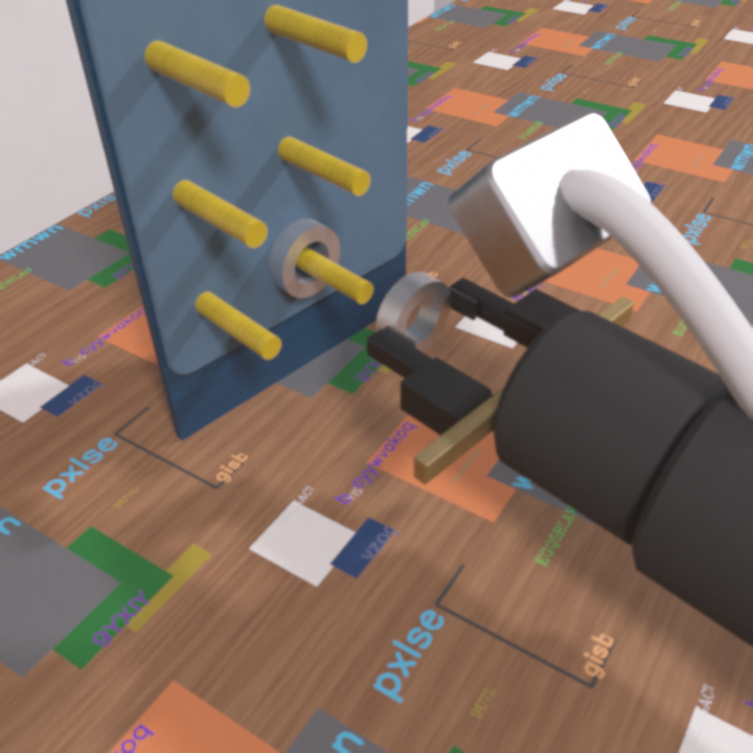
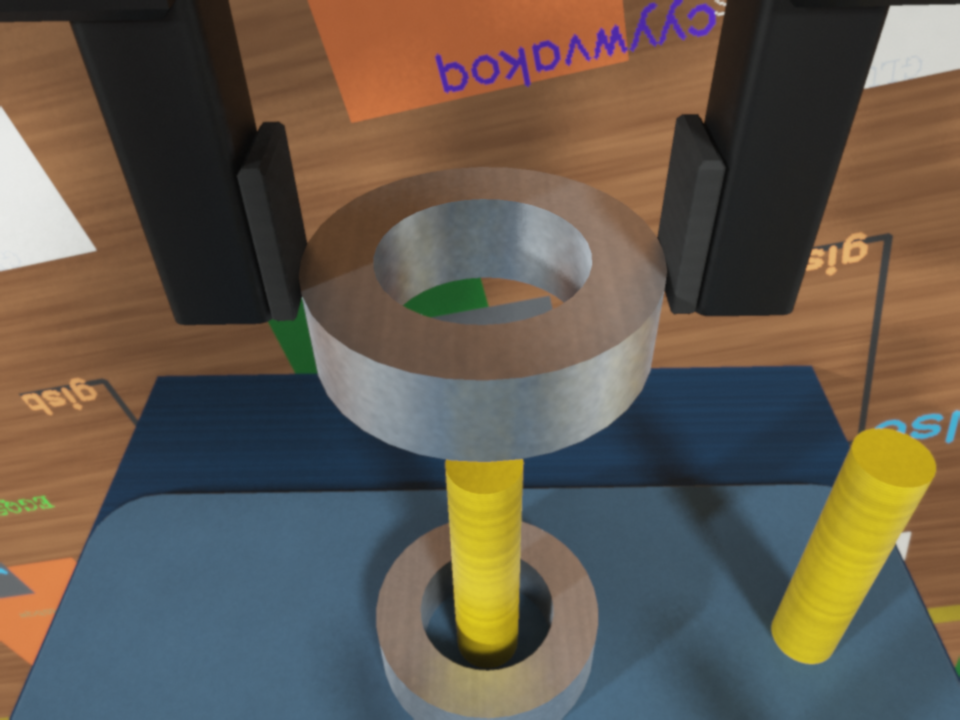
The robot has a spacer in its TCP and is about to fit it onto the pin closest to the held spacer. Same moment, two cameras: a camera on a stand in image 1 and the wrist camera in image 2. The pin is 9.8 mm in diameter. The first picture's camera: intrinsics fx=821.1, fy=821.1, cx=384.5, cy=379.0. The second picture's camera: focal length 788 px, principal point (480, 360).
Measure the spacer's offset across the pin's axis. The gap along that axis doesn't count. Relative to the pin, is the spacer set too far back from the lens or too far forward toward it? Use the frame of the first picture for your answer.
Too far forward toward the lens, 2 mm.

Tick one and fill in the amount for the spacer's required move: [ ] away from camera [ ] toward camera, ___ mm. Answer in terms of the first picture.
Away from camera, 2 mm

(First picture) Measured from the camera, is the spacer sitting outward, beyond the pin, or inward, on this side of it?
Inward

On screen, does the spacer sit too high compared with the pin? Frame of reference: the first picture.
Yes

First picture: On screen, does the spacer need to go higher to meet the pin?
No

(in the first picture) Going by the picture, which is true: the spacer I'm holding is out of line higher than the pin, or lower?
higher
